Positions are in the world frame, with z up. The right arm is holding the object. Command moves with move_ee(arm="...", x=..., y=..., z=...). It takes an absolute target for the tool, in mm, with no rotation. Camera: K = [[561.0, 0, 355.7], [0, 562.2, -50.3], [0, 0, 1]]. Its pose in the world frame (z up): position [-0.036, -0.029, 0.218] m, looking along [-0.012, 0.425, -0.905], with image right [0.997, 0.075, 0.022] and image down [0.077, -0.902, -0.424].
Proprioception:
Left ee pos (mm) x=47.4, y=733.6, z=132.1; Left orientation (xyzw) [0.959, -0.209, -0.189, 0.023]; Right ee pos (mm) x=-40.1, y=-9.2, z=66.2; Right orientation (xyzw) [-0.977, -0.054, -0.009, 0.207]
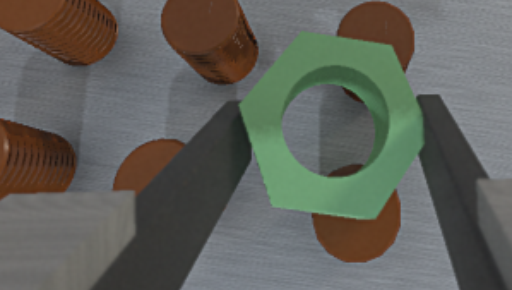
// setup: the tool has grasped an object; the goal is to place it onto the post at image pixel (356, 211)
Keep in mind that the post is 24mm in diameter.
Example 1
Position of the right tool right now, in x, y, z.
x=-40.1, y=-9.2, z=66.2

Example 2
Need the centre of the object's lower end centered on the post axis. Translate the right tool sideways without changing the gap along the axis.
move_ee(arm="right", x=-31.1, y=-27.4, z=66.2)

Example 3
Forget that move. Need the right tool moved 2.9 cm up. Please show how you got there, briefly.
Now at x=-40.1, y=-9.2, z=66.2
Move by x=0.0, y=0.0, z=29.0
x: -40.1 + 0.0 = -40.1
y: -9.2 + 0.0 = -9.2
z: 66.2 + 29.0 = 95.2
Final answer: move_ee(arm="right", x=-40.1, y=-9.2, z=95.2)

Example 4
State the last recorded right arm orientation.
[-0.977, -0.054, -0.009, 0.207]
